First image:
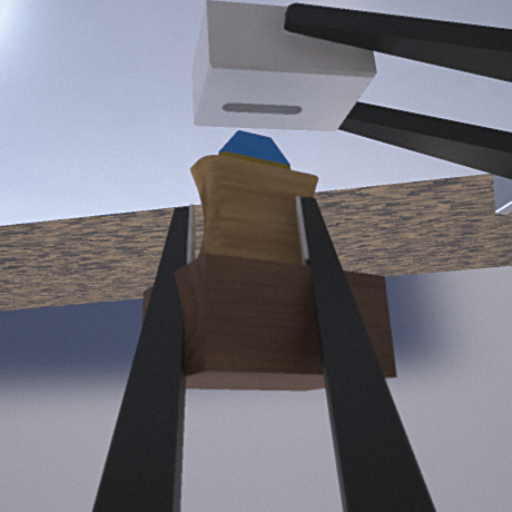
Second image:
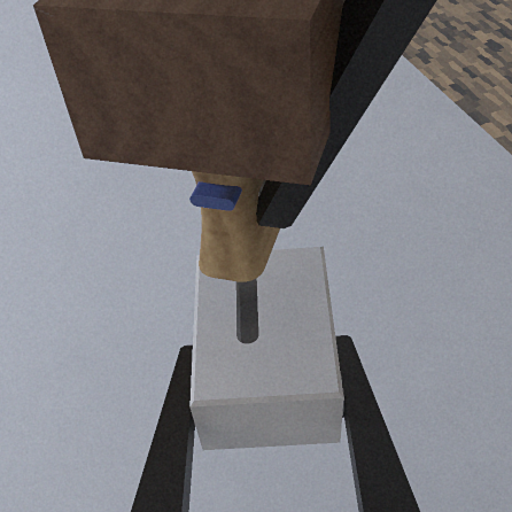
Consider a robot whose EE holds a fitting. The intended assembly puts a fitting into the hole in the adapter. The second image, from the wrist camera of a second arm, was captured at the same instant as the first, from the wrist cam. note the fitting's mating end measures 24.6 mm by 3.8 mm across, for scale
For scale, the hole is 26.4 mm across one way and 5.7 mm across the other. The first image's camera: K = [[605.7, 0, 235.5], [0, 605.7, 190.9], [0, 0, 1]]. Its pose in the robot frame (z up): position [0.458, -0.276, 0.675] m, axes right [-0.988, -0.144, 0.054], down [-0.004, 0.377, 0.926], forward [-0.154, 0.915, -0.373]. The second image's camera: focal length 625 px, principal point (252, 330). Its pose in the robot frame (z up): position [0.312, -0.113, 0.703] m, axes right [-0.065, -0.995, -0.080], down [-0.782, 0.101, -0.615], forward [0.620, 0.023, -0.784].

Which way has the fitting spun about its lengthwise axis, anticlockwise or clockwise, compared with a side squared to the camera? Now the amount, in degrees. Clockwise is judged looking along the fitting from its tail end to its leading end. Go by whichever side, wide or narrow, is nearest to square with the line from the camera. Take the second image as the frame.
clockwise, 20°
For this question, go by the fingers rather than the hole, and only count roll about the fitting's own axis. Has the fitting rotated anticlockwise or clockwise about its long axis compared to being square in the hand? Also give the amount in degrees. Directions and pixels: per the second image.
clockwise, 32°
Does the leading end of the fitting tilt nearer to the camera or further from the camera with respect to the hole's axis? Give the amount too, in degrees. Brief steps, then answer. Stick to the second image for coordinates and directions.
Leading end at (254, 261)
50 mm back along its center line: (236, 74)
If it were straight, that would be at (236, 78)
The difference has a component of 4.3 px further from the camera
At about 2.77 px/mm, that's 4.3 / 2.77 = 1.6 mm
Its tail end leans asin(1.6 / 50) = 2° that way, so its leading end points nearer to the camera
So: nearer, 2°
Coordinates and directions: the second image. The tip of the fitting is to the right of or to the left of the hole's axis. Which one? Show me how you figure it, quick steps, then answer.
Leading end at (254, 261), hole at (247, 303)
Gap along the axis ≈ 11.3 mm
Pushed straight in, it lands at (257, 291)
Its miss has a component of 12.1 px to the right
Scale that way ≈ 3.75 px/mm
Offset = 12.1 / 3.75 = 3.2 mm
So: right
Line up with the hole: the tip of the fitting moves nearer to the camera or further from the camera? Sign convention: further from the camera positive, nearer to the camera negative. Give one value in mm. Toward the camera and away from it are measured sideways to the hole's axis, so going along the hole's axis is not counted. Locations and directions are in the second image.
-4.0
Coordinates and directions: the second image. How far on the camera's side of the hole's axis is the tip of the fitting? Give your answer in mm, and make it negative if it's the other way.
-4.0
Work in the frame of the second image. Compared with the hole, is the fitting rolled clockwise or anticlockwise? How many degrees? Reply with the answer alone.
clockwise, 18°
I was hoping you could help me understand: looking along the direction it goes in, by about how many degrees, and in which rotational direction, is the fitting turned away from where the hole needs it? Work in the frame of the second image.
18° clockwise
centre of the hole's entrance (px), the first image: (262, 108)
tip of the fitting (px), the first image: (254, 135)
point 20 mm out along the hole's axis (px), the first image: (267, 165)
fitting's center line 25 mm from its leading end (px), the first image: (257, 210)
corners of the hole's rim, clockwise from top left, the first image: (224, 102), (304, 106), (299, 115), (221, 111)
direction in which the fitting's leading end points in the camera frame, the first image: [-0.02, -0.92, 0.39]
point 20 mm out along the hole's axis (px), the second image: (240, 249)
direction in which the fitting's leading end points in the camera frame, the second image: [0.07, 0.64, 0.77]
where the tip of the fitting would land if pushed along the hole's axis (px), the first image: (251, 103)
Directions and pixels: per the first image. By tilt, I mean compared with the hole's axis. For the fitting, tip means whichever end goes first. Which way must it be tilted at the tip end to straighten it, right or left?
left
